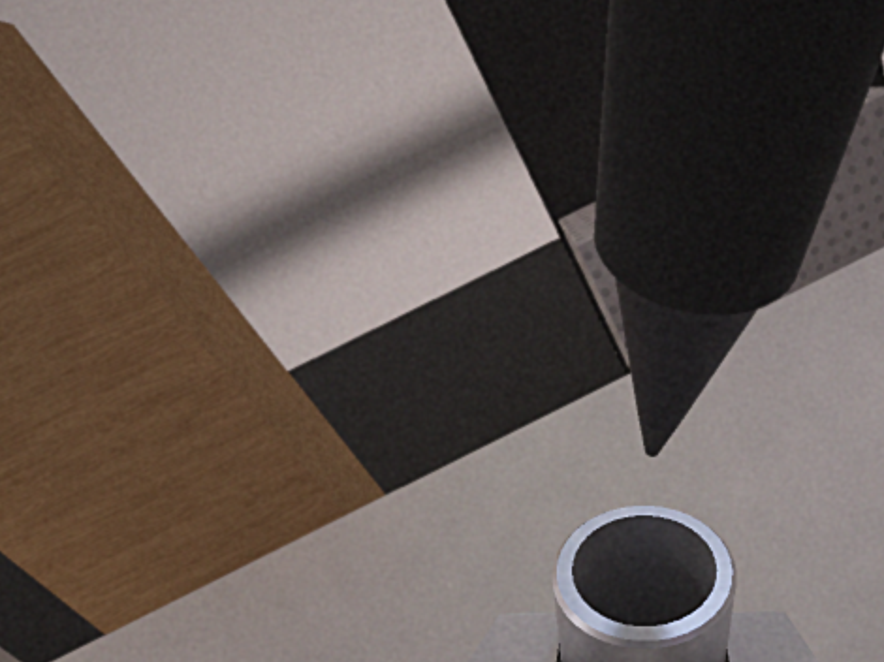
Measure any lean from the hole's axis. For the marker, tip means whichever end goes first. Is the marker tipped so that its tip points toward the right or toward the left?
Its tip points toward the left.

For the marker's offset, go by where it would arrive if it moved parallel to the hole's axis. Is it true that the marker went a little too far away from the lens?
Yes

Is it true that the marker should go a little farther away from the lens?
No

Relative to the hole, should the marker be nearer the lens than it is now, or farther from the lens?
Nearer

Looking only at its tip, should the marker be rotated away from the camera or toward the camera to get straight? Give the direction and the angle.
Toward the camera, 16°

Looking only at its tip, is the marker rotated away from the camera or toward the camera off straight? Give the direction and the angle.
Away from the camera, 16°
